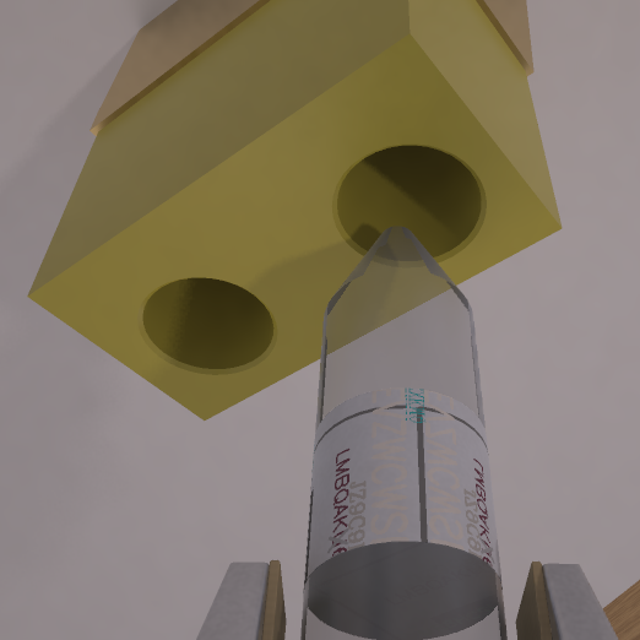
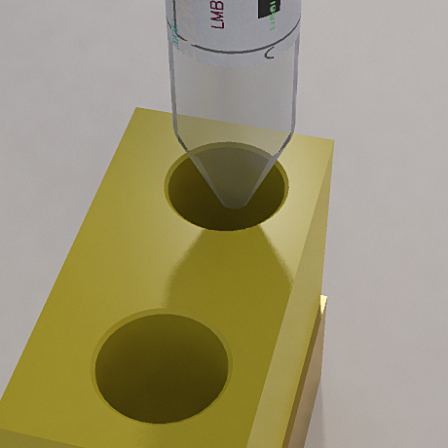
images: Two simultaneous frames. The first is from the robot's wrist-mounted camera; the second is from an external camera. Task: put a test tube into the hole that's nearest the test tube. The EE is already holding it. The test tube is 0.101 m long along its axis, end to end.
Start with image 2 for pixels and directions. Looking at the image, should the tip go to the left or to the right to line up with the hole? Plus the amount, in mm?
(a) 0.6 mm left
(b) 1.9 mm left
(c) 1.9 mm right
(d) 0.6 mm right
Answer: b

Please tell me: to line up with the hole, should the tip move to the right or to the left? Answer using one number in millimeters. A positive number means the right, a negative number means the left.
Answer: -1.9

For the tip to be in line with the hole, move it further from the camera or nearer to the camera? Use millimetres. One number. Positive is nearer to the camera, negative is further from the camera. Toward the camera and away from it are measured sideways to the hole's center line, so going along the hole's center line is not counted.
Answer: -6.1

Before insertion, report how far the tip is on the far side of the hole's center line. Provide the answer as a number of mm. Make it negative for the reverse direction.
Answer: -6.1

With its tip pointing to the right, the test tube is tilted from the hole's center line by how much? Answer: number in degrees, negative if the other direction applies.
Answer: 0

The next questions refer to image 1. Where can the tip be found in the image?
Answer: [397, 239]

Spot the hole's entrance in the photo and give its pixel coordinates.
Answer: [409, 209]

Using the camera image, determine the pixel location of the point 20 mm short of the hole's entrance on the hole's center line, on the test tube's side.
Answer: [411, 279]

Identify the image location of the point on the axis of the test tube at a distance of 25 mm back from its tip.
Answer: [398, 330]

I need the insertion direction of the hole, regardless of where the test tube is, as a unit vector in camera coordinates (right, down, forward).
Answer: [-0.02, -0.69, 0.73]

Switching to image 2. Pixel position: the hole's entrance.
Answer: [226, 184]

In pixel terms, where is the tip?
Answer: [234, 198]

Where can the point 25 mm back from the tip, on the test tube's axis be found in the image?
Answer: [234, 118]

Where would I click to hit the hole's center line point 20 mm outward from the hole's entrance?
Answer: [225, 121]

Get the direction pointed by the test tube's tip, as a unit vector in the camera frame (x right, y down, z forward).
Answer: [0.02, 0.65, 0.76]

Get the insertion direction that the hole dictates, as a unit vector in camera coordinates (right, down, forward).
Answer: [0.02, 0.65, 0.76]

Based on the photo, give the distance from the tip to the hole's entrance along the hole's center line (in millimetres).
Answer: 1.7 mm

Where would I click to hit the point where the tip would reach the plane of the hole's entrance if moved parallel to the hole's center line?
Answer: [234, 203]

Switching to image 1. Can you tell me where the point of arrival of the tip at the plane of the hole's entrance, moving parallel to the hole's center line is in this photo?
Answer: [397, 233]

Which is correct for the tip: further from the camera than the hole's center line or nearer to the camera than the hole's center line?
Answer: further

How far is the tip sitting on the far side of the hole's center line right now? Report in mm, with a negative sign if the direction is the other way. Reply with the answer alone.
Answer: 5.9
